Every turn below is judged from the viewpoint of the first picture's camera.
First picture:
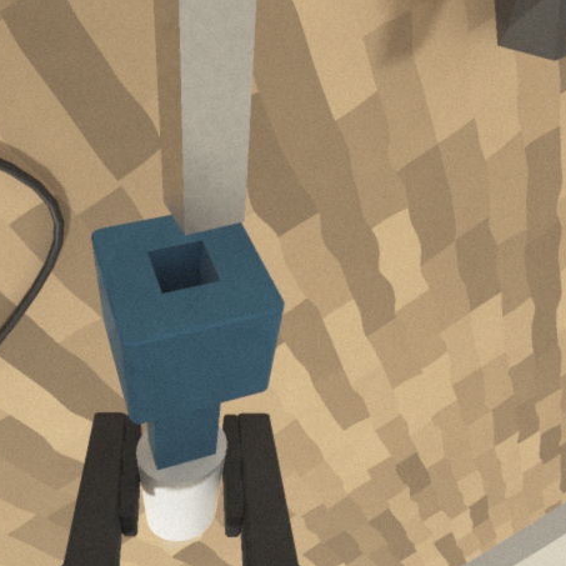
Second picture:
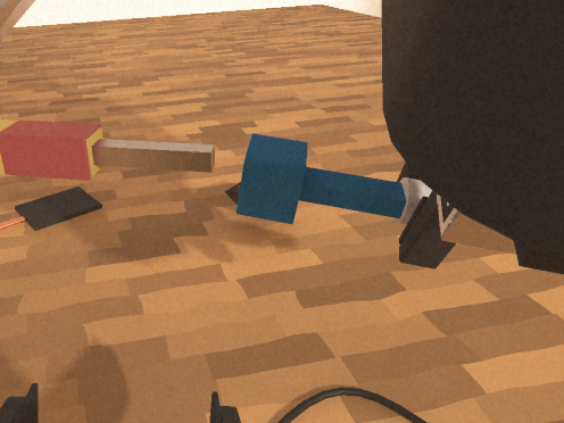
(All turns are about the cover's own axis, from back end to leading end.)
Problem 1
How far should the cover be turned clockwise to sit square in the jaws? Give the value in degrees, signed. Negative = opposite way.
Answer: 17
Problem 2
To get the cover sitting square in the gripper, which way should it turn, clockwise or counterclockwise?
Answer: clockwise
